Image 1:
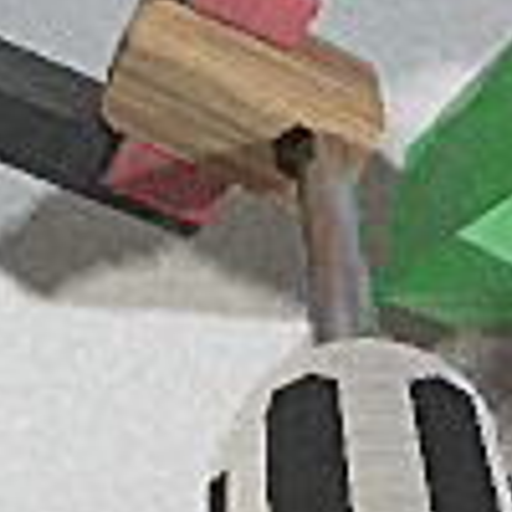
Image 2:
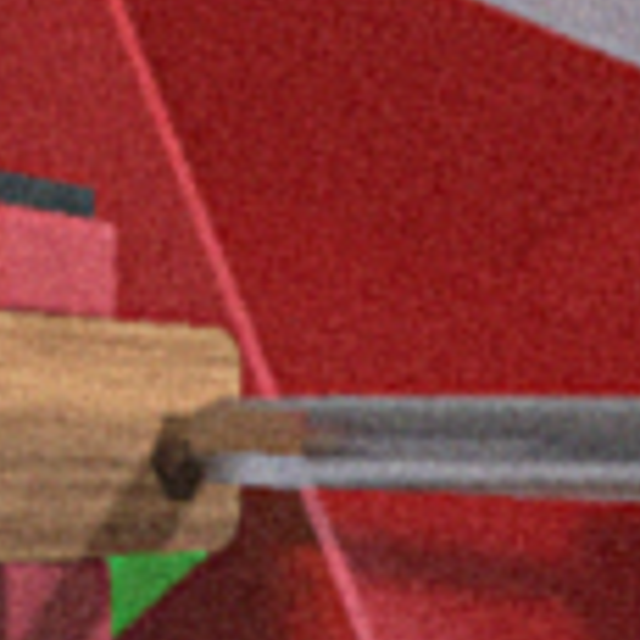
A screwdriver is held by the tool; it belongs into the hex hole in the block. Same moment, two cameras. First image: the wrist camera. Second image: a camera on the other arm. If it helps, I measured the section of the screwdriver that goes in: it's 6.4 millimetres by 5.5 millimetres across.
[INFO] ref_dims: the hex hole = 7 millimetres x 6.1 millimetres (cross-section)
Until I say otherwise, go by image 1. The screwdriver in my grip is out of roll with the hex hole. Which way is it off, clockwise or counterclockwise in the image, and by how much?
Counterclockwise, by 17.3°.
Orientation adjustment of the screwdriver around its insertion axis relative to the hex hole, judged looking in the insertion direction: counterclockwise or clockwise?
clockwise
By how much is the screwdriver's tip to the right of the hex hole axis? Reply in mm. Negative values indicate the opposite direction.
3
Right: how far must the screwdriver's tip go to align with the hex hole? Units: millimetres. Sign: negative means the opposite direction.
-3
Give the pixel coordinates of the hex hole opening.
(299, 152)
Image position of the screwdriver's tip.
(322, 153)
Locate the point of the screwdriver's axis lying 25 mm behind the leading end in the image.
(331, 233)
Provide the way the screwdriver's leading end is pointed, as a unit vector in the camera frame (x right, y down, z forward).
[0.04, -0.49, 0.87]
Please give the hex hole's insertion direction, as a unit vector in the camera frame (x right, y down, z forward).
[0.05, -0.47, 0.88]
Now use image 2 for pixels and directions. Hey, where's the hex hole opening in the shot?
(179, 457)
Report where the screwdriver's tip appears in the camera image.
(208, 439)
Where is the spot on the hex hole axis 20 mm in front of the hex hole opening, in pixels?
(424, 462)
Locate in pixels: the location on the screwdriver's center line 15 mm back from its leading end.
(390, 444)
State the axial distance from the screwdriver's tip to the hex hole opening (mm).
1
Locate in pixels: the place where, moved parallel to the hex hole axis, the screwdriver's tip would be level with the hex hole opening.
(198, 439)
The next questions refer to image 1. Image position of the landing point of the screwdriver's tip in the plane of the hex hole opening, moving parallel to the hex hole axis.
(322, 151)
